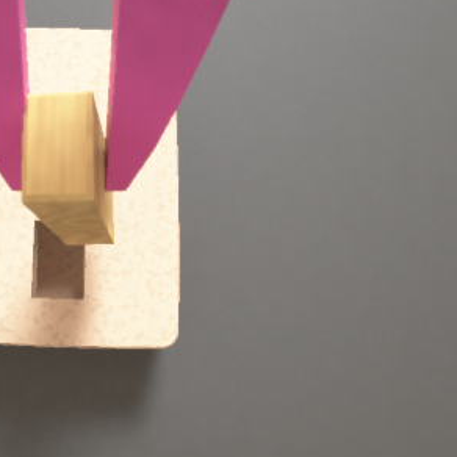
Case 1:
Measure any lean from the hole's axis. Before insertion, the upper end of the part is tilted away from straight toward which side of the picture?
Left

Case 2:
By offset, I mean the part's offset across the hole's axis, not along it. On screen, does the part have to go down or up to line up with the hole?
Down

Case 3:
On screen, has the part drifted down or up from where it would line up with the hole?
Up

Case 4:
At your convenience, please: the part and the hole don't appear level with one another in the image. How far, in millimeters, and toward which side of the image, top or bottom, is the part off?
Toward the top, 9 mm

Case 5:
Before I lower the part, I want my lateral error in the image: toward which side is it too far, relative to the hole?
The right.

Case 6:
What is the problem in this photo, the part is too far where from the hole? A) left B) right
B
